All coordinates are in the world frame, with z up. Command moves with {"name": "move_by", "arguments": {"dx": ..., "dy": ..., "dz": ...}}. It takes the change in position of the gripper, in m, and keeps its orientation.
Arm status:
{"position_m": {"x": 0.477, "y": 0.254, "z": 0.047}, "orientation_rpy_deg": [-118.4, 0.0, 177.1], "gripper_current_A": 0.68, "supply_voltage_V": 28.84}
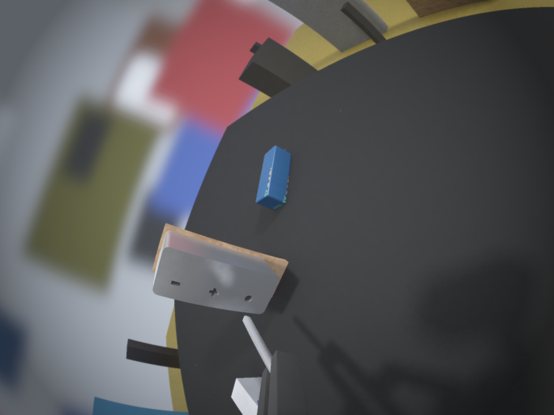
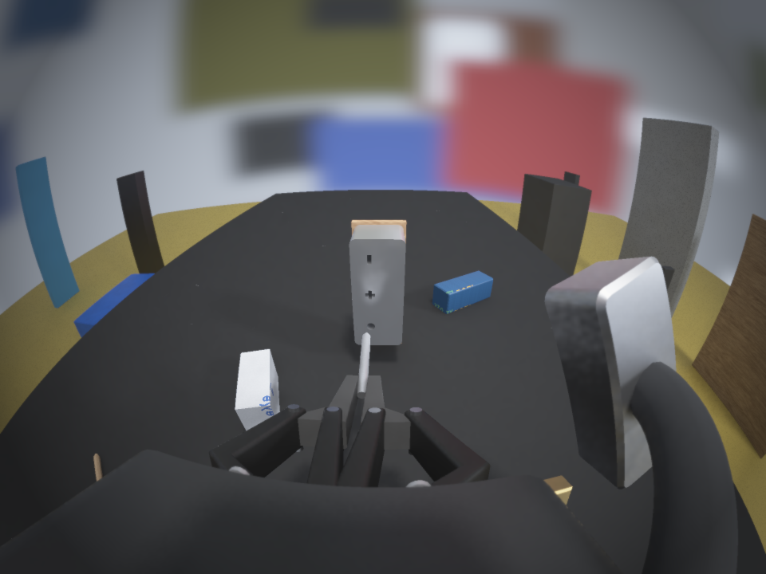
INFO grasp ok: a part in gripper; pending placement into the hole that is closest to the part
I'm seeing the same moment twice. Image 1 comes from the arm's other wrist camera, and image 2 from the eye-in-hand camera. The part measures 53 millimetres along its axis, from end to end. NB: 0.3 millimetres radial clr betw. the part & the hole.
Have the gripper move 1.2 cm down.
{"name": "move_by", "arguments": {"dx": 0.000, "dy": 0.000, "dz": -0.012}}
